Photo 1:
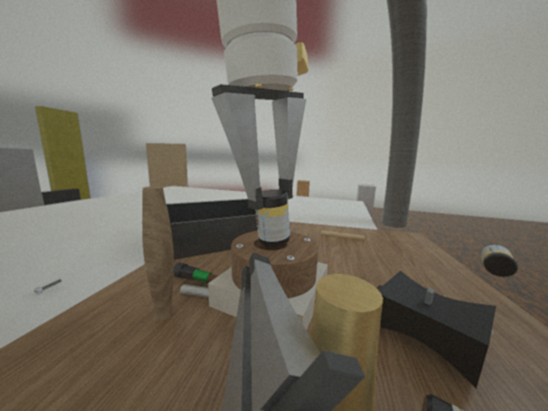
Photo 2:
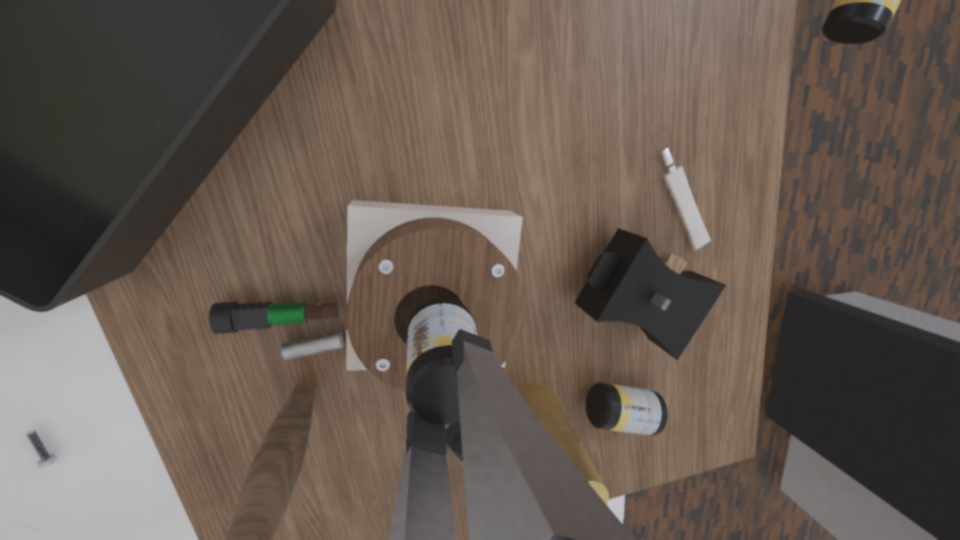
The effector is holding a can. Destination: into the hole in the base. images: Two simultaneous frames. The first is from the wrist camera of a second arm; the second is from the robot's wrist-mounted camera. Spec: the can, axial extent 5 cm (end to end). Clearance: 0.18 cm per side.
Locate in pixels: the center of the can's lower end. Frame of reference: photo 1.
(274, 240)

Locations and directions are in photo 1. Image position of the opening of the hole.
(270, 243)

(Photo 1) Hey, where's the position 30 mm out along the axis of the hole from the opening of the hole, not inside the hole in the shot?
(271, 215)

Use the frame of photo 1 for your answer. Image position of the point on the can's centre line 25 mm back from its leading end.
(272, 217)

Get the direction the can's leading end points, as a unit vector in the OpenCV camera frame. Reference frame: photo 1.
[0.07, 0.95, 0.31]

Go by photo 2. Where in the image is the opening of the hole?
(430, 318)

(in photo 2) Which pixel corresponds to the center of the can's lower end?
(441, 324)

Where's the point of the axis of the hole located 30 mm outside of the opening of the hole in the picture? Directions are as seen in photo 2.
(436, 346)

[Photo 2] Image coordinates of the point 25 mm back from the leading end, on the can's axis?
(444, 355)

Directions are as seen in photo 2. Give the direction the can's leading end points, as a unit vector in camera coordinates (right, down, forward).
[-0.14, -0.40, 0.91]

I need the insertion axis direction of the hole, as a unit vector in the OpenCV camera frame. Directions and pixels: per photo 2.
[-0.20, -0.27, 0.94]

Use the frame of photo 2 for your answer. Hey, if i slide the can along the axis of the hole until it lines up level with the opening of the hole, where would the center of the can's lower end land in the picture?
(440, 321)

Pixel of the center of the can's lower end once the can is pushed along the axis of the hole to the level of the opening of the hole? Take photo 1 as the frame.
(274, 244)

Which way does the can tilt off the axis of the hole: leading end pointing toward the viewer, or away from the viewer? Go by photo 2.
Toward

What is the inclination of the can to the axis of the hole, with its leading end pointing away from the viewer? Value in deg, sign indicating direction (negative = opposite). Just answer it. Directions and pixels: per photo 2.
-7

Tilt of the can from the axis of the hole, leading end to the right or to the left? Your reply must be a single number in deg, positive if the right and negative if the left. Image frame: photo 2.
+5

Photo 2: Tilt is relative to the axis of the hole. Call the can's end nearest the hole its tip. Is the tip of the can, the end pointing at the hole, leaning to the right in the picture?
Yes

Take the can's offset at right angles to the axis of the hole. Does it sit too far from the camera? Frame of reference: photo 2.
Yes.

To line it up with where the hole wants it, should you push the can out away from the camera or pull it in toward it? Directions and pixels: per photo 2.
Pull in

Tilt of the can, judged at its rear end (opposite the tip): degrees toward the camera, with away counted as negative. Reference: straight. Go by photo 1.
6°

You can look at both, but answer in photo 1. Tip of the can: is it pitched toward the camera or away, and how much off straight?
Away, 6°

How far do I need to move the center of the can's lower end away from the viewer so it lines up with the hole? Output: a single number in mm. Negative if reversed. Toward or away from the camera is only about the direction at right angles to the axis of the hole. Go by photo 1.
+3.2

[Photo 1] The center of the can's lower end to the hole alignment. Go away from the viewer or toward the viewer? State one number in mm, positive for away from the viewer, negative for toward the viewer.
+3.2
